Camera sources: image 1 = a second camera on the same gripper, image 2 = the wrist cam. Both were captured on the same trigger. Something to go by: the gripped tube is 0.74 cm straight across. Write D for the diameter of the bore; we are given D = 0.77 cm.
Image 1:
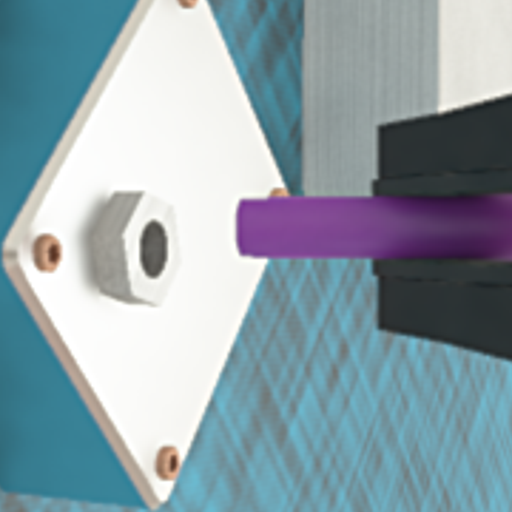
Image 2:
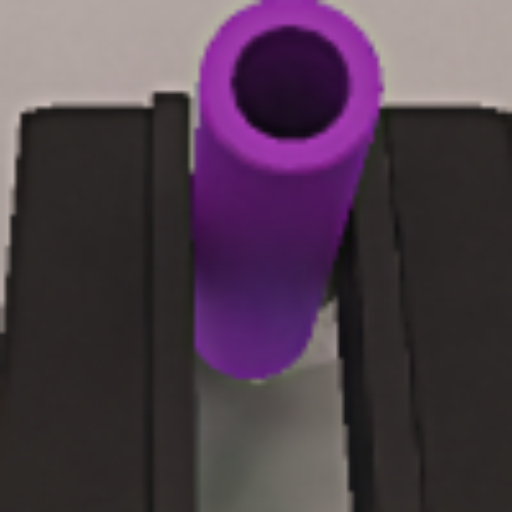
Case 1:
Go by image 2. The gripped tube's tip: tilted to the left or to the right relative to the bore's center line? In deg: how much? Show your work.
Tip at (250, 314)
30 mm back along its center line: (271, 194)
If it were straight, that would be at (278, 297)
The difference has a component of 5.5 px to the left
At about 21.53 px/mm, that's 5.5 / 21.53 = 0.3 mm
Its tail end leans asin(0.3 / 30) = 1° that way, so its tip points to the right
So: 1° right
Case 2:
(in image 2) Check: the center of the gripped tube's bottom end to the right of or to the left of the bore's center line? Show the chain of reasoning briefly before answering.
Tip at (250, 314), bore at (286, 258)
Gap along the axis ≈ 14.6 mm
Pushed straight in, it lands at (240, 320)
Its miss has a component of 46.7 px to the left
Scale that way ≈ 16.08 px/mm
Offset = 46.7 / 16.08 = 2.9 mm
So: left
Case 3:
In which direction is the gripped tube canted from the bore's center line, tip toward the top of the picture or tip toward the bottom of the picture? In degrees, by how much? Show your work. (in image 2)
Tip at (250, 314)
30 mm back along its center line: (271, 194)
If it were straight, that would be at (278, 297)
The difference has a component of 104.0 px toward the top of the picture
At about 21.68 px/mm, that's 104.0 / 21.68 = 4.8 mm
Its tail end leans asin(4.8 / 30) = 9° that way, so its tip points toward the bottom of the picture
So: 9° down
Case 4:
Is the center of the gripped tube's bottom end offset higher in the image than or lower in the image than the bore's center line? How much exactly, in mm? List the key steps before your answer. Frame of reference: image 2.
Tip at (250, 314), bore at (286, 258)
Gap along the axis ≈ 14.6 mm
Pushed straight in, it lands at (240, 320)
Its miss has a component of 61.8 px toward the bottom of the picture
Scale that way ≈ 16.23 px/mm
Offset = 61.8 / 16.23 = 3.8 mm
So: 3.8 mm lower
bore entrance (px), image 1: (153, 249)
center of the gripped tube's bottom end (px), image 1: (243, 227)
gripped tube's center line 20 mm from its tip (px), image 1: (407, 227)
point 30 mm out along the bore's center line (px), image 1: (374, 253)
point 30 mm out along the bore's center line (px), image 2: (318, 232)
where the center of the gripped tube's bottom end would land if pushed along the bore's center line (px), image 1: (139, 226)
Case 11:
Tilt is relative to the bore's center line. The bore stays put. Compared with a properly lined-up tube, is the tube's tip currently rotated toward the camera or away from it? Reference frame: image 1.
The tip is rotated 9° toward the camera.
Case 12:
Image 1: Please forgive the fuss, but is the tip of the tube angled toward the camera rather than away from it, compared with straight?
Yes
